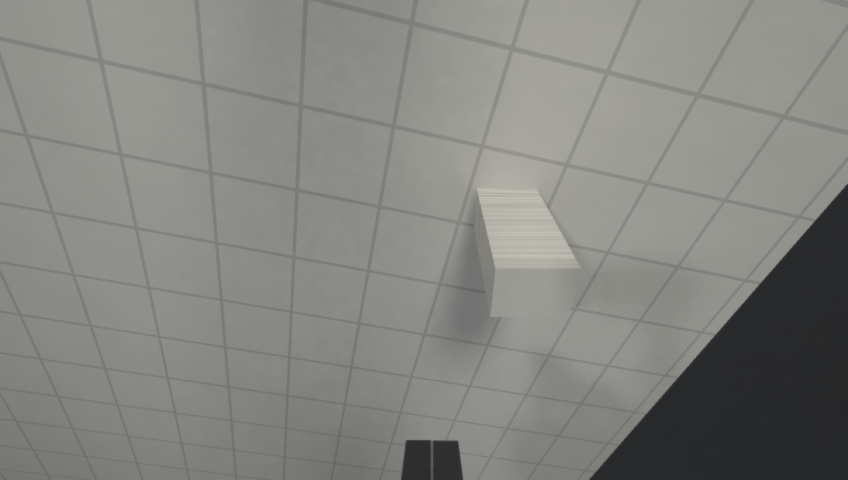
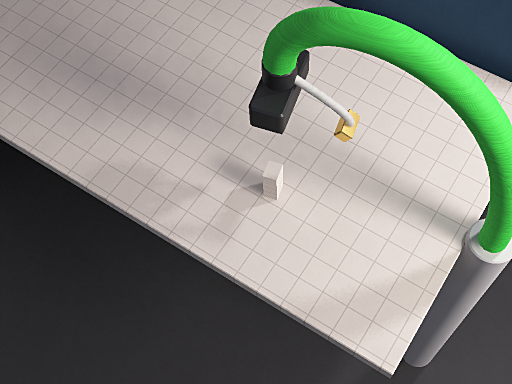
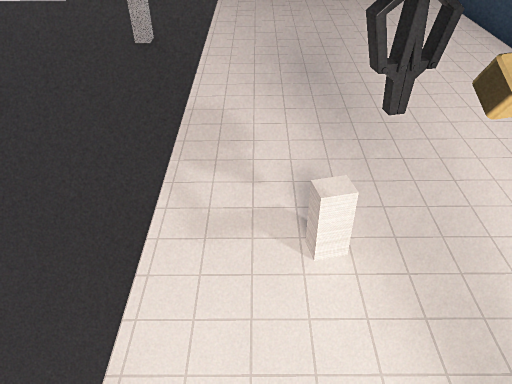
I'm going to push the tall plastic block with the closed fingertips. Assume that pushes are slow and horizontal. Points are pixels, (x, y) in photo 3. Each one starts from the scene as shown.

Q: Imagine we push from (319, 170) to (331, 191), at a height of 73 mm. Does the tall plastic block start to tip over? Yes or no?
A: Yes

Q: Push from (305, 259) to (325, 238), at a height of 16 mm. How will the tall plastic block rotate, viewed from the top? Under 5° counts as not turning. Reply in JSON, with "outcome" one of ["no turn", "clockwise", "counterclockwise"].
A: {"outcome": "no turn"}

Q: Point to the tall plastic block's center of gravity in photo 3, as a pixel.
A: (329, 219)

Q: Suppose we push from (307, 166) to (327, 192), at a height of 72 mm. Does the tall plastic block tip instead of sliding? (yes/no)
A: yes

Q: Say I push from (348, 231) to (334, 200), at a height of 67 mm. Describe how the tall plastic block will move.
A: It starts to tip over.

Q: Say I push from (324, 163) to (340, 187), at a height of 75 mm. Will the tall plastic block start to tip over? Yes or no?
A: Yes
